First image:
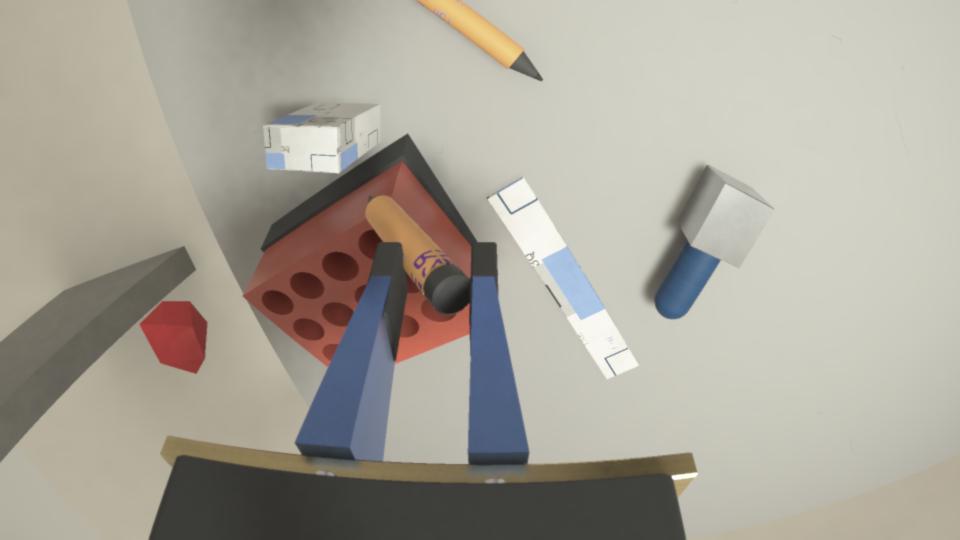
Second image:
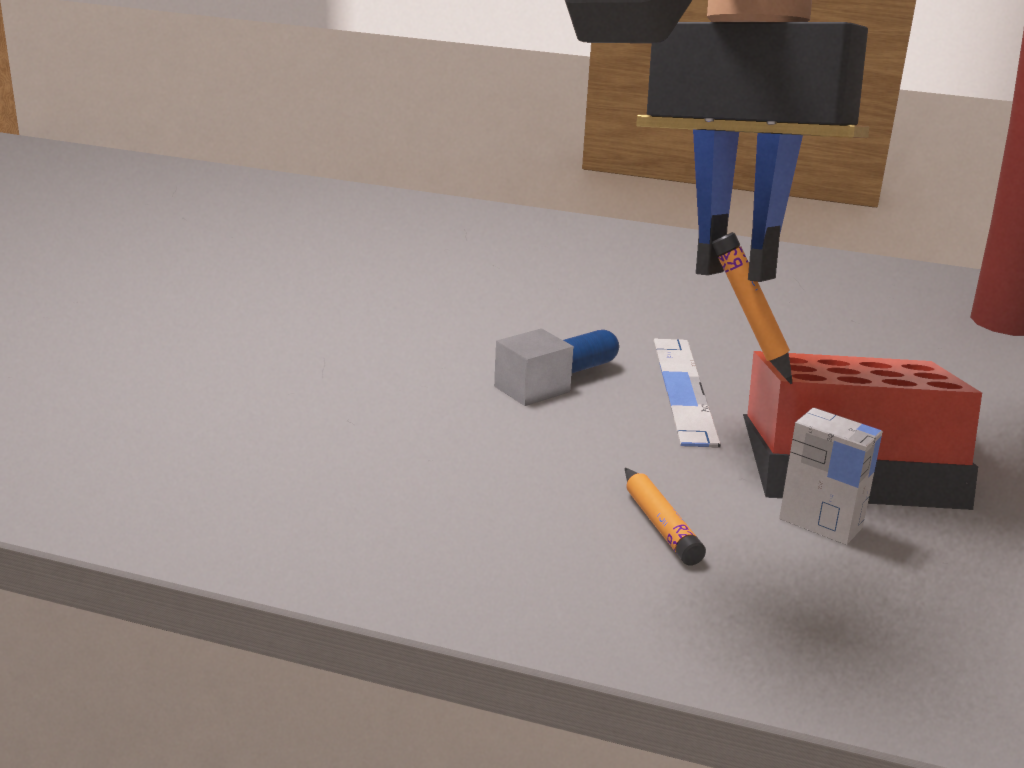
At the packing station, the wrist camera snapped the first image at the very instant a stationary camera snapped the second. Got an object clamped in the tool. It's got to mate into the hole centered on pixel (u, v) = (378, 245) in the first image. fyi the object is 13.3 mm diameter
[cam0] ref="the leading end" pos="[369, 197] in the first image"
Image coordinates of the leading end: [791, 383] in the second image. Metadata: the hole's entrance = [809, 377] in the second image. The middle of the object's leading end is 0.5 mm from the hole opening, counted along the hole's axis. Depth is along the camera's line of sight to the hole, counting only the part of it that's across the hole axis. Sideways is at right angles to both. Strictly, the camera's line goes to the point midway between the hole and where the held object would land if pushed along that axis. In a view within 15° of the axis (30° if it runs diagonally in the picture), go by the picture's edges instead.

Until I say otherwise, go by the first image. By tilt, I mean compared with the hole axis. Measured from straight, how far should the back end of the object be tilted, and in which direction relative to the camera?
20°, away from the camera
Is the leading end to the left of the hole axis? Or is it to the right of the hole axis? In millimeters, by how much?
left, 9.9 mm
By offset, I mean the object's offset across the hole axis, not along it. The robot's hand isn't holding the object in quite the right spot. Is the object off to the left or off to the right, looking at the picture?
It's off to the left.
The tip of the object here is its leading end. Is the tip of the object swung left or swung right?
It's swung left.
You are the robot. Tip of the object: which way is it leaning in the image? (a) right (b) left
b
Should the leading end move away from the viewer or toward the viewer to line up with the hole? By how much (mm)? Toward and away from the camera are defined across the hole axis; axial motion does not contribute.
away, 24.8 mm
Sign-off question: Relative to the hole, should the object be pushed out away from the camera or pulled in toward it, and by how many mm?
Out away from the camera, 24.8 mm
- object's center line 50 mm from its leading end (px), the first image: [409, 244]
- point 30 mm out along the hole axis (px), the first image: [366, 289]
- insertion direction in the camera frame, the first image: [0.00, -0.64, 0.77]
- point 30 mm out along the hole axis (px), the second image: [815, 323]
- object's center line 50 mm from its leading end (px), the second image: [751, 299]
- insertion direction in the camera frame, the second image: [-0.05, 0.98, 0.21]
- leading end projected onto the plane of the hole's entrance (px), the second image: [791, 384]
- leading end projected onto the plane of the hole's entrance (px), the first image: [370, 197]
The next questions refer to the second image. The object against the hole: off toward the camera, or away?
toward the camera
